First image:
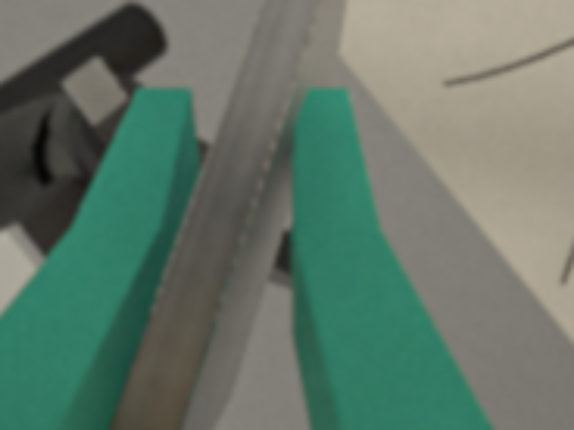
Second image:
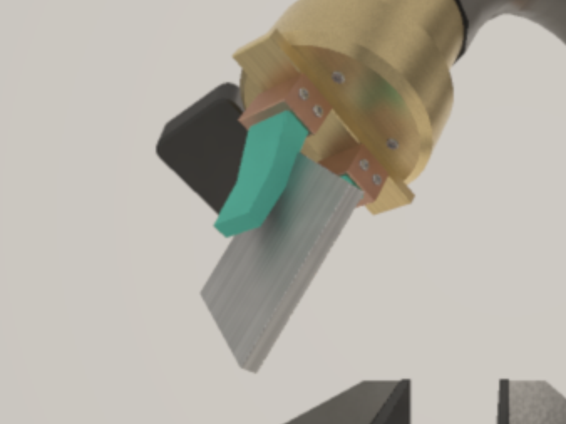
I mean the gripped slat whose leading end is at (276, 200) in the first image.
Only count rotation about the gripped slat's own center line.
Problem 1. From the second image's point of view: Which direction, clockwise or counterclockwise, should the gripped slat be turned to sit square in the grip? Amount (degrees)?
18° clockwise

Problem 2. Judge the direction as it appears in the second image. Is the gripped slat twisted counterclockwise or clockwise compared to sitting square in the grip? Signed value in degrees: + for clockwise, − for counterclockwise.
-18
